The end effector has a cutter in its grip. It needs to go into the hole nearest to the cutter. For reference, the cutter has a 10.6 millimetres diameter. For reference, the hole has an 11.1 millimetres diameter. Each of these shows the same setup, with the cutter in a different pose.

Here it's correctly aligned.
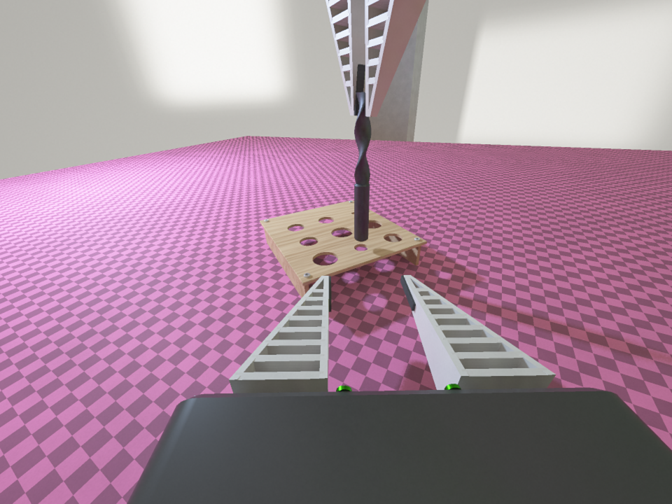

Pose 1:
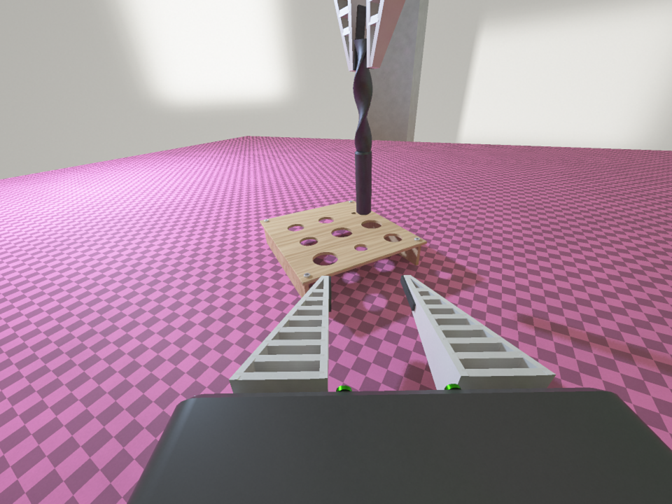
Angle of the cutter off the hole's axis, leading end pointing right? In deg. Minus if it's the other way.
+1
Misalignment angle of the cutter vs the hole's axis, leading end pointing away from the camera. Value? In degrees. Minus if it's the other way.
+7
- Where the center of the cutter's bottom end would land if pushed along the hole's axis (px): (363, 248)
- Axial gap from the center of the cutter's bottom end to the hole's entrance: 29.9 mm

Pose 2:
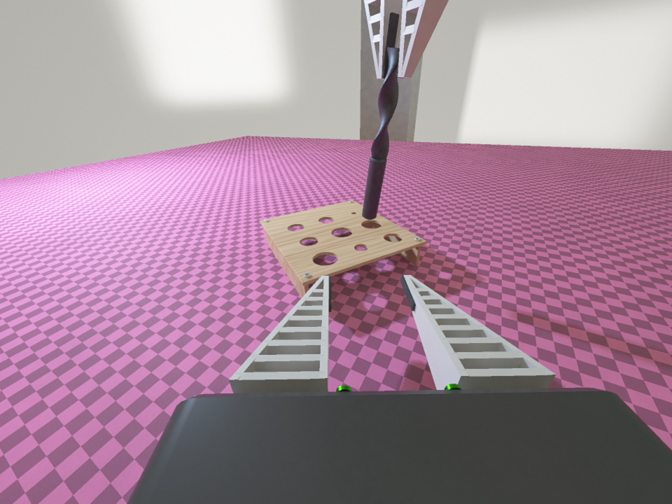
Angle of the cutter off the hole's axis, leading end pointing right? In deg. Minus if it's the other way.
-6
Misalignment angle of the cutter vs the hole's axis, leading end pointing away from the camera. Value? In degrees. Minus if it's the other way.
+9
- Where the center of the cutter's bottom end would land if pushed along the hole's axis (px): (368, 248)
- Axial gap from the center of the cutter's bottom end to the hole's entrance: 26.3 mm

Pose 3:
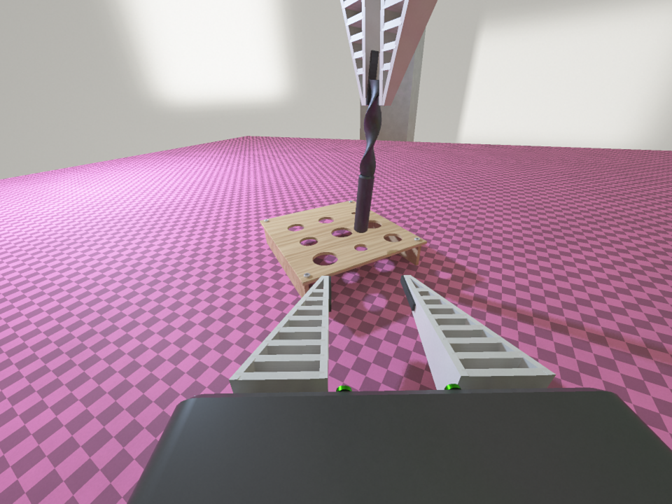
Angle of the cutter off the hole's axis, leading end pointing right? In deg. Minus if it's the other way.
-5
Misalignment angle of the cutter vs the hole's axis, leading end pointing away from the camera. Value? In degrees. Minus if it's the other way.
+5
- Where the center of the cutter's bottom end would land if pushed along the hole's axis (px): (360, 245)
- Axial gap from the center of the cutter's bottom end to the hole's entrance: 13.3 mm

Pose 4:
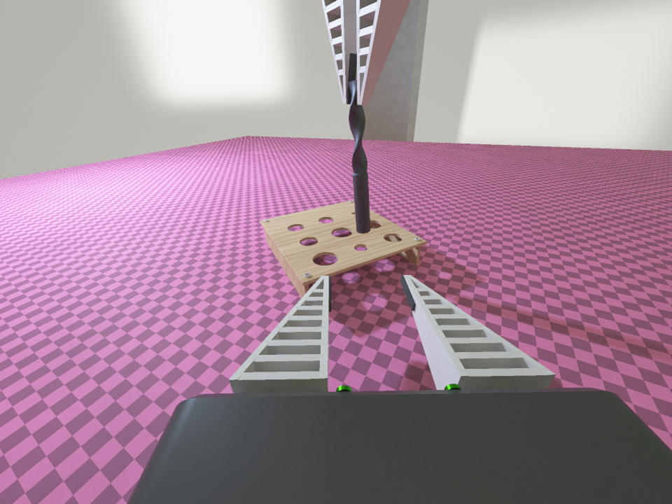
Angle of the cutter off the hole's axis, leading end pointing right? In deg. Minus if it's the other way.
+4
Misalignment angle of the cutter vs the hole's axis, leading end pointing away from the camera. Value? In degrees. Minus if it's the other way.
-6
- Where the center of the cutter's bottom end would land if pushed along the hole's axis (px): (363, 247)
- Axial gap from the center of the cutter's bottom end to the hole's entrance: 13.9 mm

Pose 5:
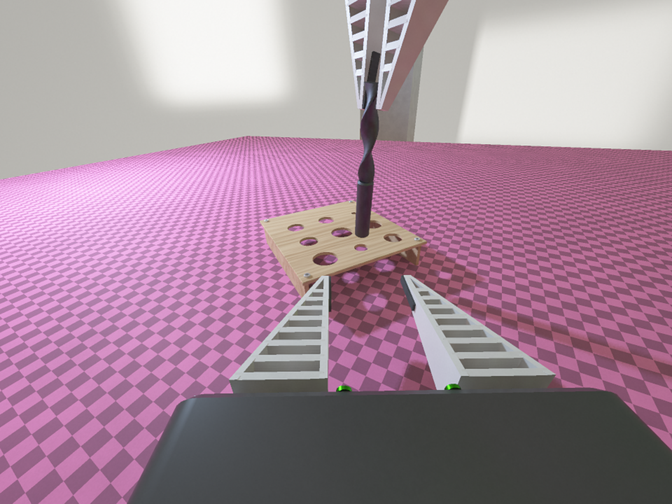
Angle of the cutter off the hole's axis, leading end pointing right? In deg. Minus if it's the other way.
-3
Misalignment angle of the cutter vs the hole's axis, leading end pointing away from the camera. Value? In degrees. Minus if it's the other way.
+10
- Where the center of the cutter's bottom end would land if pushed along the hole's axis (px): (361, 249)
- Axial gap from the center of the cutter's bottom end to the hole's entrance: 12.4 mm
